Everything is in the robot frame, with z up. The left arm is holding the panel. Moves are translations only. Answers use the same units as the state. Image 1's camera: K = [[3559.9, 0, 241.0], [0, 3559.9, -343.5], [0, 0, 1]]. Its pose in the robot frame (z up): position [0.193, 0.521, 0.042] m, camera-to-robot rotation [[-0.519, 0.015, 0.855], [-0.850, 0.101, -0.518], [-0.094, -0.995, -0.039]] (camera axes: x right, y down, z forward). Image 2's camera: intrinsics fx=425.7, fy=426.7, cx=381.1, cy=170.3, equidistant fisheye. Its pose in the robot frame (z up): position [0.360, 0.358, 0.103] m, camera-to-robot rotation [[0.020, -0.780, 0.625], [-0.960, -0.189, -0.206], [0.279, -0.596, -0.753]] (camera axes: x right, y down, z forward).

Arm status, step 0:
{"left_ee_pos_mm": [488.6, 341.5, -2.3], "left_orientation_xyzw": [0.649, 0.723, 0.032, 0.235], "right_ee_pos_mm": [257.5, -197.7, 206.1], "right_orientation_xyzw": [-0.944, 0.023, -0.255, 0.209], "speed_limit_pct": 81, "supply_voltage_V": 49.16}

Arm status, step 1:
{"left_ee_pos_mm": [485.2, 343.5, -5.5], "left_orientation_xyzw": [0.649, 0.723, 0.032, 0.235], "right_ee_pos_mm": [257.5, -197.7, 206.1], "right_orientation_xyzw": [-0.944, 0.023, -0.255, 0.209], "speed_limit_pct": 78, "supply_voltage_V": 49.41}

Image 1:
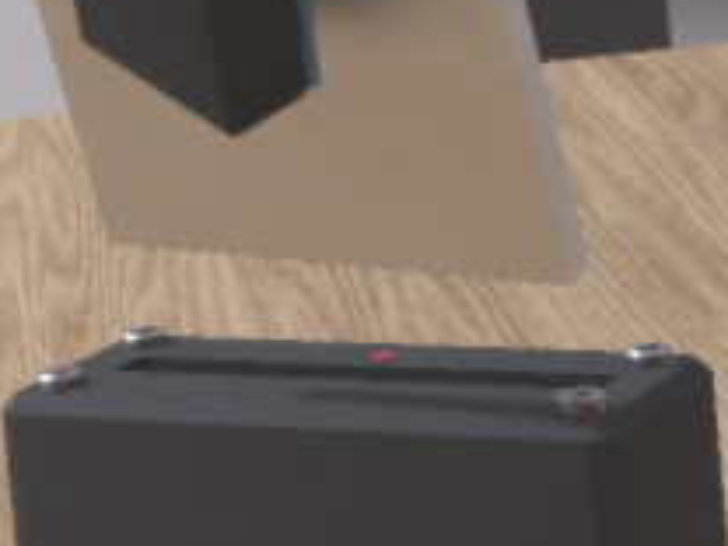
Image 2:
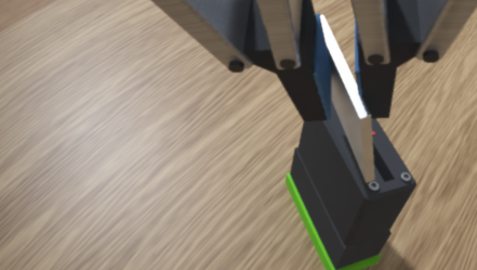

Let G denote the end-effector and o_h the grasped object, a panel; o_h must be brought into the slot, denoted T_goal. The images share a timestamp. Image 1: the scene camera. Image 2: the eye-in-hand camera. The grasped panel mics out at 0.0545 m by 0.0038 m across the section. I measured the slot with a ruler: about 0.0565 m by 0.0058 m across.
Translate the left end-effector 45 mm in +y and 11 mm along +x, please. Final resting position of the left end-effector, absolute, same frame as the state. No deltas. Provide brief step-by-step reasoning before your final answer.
Now at [485.2, 343.5, -5.5]
Move by [11.0, 45.0, 0.0]
x: 485.2 + 11.0 = 496.2
y: 343.5 + 45.0 = 388.5
z: -5.5 + 0.0 = -5.5
Answer: [496.2, 388.5, -5.5]
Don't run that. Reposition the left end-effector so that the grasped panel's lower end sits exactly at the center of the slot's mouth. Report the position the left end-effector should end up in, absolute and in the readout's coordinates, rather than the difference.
[499.4, 333.6, -21.6]
